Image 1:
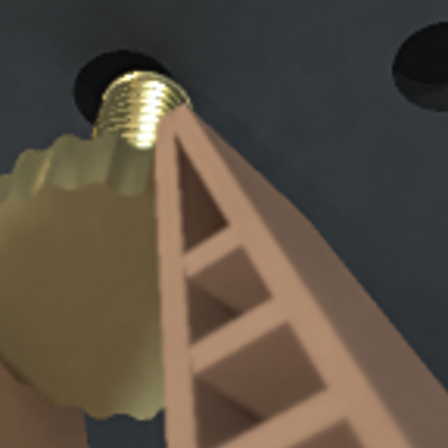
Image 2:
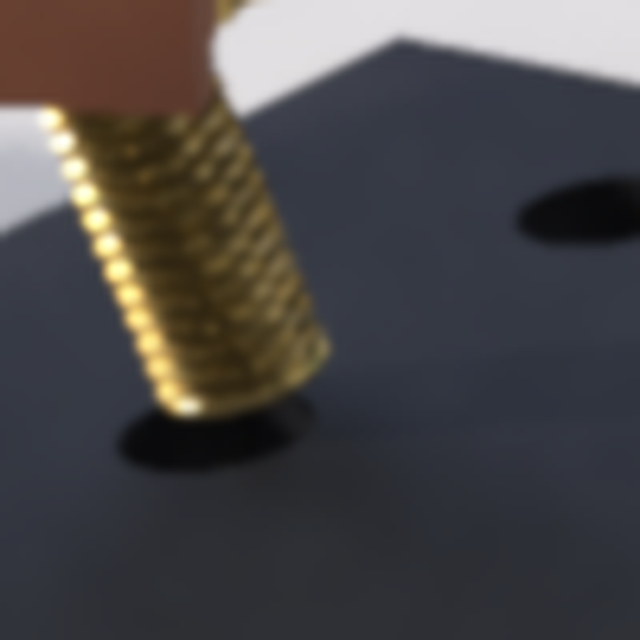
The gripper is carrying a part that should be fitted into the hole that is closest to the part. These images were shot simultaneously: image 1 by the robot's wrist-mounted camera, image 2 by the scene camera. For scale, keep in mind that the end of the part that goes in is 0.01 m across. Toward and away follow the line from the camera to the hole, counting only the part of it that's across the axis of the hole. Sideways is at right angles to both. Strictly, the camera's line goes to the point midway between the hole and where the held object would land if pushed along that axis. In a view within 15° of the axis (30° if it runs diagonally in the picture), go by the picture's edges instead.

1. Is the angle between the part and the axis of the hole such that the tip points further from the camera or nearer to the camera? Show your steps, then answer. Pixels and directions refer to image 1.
Tip at (147, 110)
30 mm back along its center line: (101, 294)
If it were straight, that would be at (145, 320)
The difference has a component of 20.3 px nearer to the camera
At about 9.0 px/mm, that's 20.3 / 9.0 = 2.3 mm
Its rear end leans asin(2.3 / 30) = 4° that way, so its tip points further from the camera
=> Further
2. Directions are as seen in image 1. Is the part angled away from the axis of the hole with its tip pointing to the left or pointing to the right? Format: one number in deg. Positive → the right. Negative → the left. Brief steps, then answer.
Tip at (147, 110)
30 mm back along its center line: (101, 294)
If it were straight, that would be at (145, 320)
The difference has a component of 44.9 px to the left
At about 12.05 px/mm, that's 44.9 / 12.05 = 3.7 mm
Its rear end leans asin(3.7 / 30) = 7° that way, so its tip points to the right
=> 7
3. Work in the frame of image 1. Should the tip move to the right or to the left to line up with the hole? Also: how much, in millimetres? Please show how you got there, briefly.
Tip at (147, 110), hole at (124, 93)
Gap along the axis ≈ 2.5 mm
Pushed straight in, it lands at (147, 96)
Its miss has a component of 23.3 px to the right
Scale that way ≈ 9.32 px/mm
Offset = 23.3 / 9.32 = 2.5 mm
=> 2.5 mm left
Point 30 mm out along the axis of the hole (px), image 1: (116, 294)
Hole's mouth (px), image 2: (217, 429)
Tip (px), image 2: (247, 375)
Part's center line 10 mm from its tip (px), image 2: (185, 224)
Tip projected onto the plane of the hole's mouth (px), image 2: (255, 414)
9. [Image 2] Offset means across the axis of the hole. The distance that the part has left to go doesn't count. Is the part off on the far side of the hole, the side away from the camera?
Yes
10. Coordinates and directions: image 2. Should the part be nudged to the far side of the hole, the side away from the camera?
No
